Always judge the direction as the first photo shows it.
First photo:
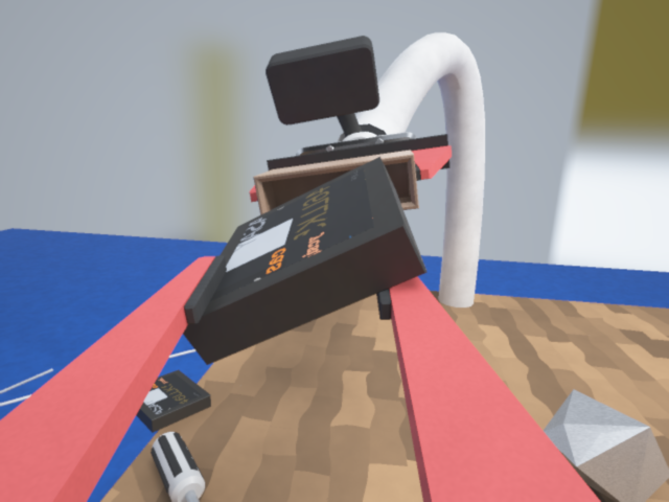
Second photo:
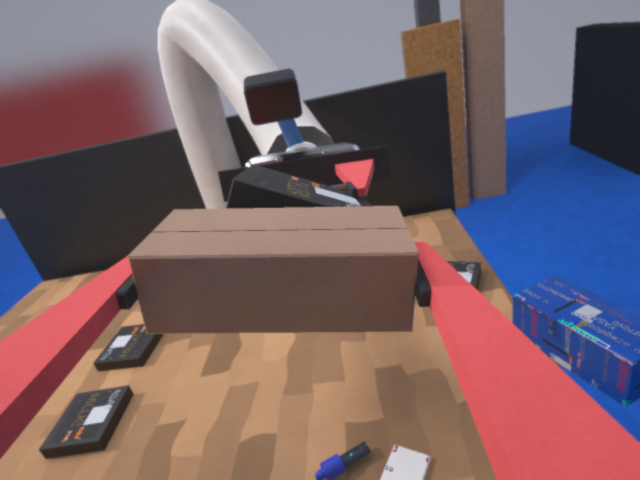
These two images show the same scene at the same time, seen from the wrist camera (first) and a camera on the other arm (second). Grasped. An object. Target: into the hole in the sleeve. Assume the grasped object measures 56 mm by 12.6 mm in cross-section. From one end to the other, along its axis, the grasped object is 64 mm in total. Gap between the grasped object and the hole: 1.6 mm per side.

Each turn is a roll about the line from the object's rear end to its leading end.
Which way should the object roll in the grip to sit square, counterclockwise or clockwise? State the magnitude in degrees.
24.7° clockwise
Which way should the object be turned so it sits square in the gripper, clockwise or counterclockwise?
clockwise
